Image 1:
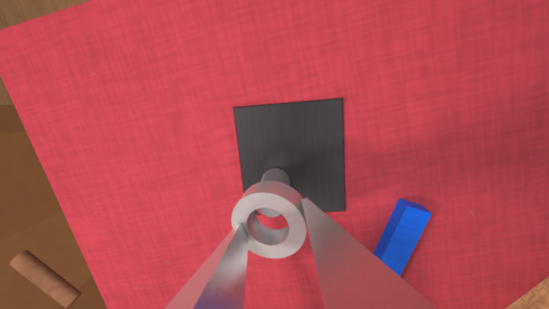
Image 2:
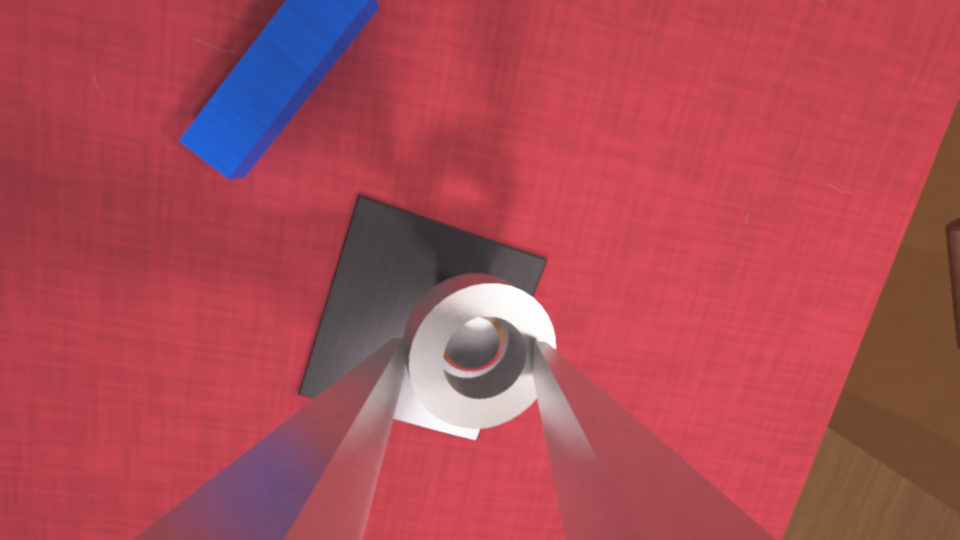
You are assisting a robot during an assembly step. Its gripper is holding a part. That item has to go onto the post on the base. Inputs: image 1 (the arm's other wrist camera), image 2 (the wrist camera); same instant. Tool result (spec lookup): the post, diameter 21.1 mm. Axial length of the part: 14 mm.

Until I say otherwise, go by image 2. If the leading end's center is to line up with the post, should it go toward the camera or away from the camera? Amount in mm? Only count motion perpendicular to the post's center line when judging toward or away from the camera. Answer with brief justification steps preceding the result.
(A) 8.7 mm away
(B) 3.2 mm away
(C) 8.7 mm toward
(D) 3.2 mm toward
Image 2: leading end at (471, 340), post at (472, 343)
Image 1: leading end at (273, 212), post at (271, 204)
Let g be the gap along the axis, d the offset away from image 2's camera, and s the offset to the right in image 2
s ≈ -0.1 mm
In image 2 it looks -0.8 mm out along the axis: 0.39 g + 0.92 d = -0.8
In image 1 it looks 4.3 mm out along the axis: 0.43 g - 0.61 d + 0.67 s = 4.3
Solving: g = 5.6 mm, d = -3.2 mm
Final answer: B
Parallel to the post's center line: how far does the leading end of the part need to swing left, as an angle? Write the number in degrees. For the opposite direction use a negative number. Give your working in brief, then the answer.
Leading end at (471, 340)
10 mm back along its center line: (481, 352)
If it were straight, that would be at (474, 354)
The difference has a component of 6.7 px right
At about 3.63 px/mm, that's 6.7 / 3.63 = 1.8 mm
Its tail end leans asin(1.8 / 10) = 10° that way, so its leading end points left
Final answer: -10
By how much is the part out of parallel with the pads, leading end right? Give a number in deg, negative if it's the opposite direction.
-16
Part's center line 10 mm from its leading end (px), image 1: (269, 222)
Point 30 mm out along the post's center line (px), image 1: (265, 230)
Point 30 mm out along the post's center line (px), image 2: (483, 390)
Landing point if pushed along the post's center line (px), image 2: (470, 333)
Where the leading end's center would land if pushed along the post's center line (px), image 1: (274, 208)
